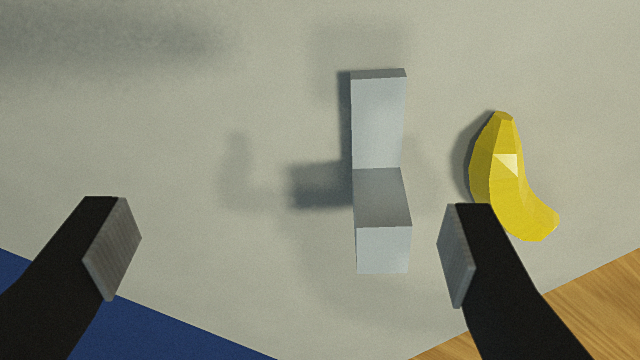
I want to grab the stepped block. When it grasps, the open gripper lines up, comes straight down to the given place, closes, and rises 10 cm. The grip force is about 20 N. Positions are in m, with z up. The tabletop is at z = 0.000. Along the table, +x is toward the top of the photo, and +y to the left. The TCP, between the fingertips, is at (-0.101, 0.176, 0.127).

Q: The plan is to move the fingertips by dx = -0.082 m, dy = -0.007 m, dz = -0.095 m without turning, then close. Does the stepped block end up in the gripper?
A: No

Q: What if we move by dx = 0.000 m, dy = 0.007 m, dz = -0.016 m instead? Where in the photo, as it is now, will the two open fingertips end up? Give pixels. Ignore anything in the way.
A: (133, 179) and (407, 184)
